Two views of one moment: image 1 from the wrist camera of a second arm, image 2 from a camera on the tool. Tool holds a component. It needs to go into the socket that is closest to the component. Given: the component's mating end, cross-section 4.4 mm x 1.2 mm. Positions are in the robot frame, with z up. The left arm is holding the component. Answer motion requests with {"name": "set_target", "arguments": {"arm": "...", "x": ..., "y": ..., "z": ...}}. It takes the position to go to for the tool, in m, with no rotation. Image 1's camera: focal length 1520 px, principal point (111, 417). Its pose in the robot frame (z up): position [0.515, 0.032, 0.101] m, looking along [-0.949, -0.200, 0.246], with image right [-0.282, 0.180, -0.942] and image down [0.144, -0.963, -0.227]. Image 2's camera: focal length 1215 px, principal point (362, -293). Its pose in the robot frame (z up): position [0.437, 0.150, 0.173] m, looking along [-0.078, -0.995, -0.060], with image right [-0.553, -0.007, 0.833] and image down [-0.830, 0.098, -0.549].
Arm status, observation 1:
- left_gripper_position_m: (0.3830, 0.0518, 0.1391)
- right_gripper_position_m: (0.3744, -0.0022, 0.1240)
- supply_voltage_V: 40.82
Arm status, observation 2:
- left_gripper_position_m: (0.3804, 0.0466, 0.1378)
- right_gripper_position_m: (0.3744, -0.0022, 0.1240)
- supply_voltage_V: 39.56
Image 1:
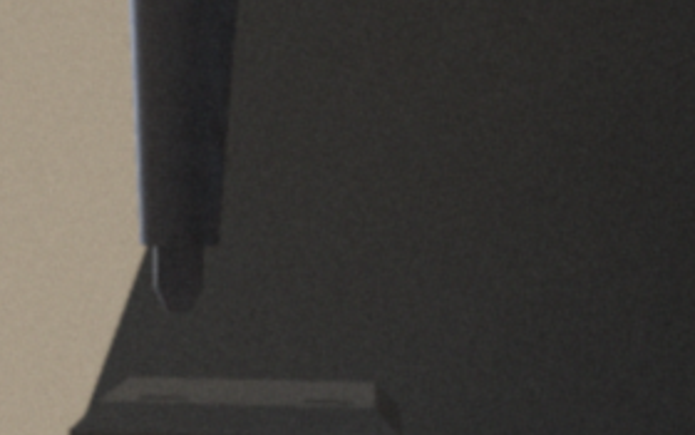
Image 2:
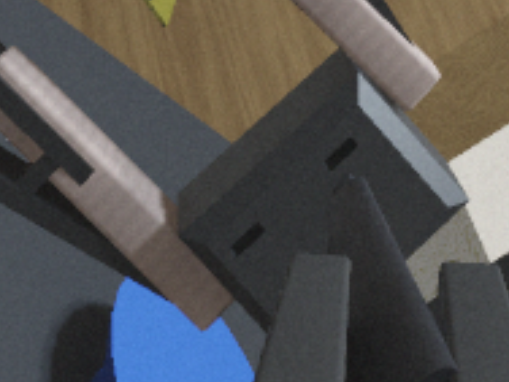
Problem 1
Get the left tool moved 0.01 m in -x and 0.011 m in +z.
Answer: {"name": "set_target", "arguments": {"arm": "left", "x": 0.3704, "y": 0.0466, "z": 0.1488}}
